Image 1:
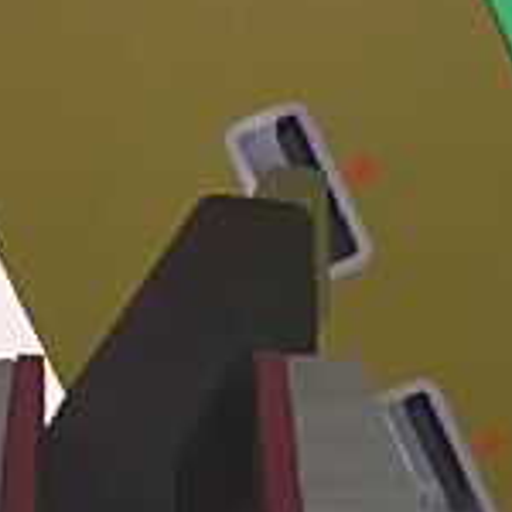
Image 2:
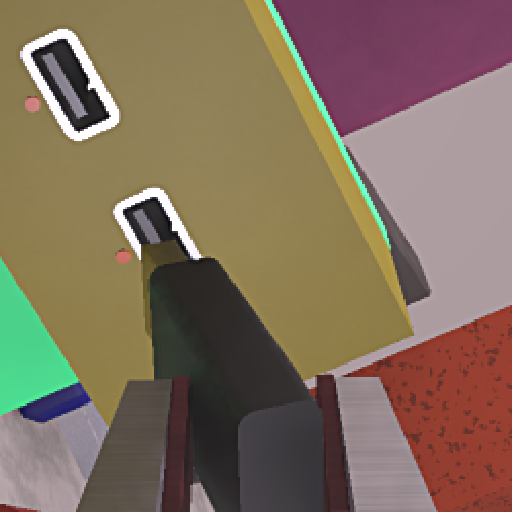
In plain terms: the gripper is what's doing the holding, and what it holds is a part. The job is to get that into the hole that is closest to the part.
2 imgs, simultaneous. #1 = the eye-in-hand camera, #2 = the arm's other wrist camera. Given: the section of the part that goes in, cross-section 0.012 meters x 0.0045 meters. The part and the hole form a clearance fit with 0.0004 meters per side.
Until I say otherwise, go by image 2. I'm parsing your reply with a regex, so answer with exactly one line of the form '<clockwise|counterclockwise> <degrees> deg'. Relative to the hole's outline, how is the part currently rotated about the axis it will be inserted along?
clockwise 24 deg

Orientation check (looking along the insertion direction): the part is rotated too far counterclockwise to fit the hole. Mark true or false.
False

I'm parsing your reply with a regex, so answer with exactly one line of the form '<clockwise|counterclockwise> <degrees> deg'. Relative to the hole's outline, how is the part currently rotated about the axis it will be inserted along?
clockwise 24 deg

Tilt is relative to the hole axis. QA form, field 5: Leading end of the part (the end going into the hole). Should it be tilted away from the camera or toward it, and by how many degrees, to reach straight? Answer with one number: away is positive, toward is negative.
-7°

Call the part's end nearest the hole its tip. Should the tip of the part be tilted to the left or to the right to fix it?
The tip should be tilted to the right.

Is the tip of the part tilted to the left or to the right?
The tip is tilted to the left.

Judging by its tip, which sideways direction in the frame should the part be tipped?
Right
